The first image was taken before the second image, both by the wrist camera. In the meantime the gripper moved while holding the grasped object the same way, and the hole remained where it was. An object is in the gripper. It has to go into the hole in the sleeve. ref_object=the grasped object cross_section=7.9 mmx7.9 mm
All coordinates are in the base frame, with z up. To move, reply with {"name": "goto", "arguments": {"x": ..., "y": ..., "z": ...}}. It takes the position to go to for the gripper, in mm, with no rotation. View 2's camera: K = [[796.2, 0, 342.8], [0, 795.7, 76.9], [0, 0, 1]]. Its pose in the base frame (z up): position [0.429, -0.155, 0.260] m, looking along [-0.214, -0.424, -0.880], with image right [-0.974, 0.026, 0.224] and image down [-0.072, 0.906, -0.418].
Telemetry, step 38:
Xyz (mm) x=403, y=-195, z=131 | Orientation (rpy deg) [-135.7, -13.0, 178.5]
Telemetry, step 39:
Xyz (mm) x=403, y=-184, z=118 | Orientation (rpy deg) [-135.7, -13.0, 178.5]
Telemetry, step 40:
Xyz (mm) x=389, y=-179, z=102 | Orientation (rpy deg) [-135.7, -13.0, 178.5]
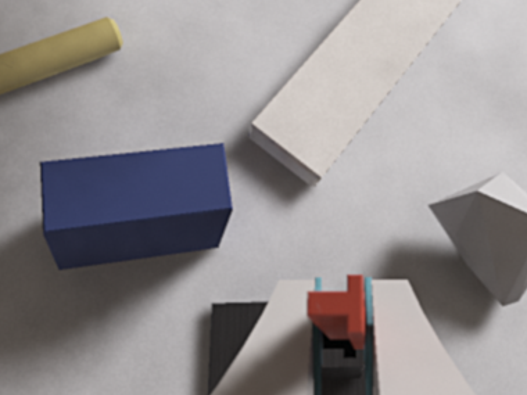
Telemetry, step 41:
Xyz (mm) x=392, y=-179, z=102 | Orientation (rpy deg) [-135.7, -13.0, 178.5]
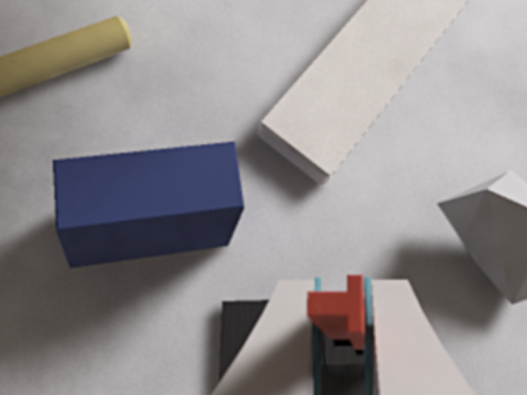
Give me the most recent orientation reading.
[-135.7, -13.0, 178.5]
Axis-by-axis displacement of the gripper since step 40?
x=3, y=0, z=0
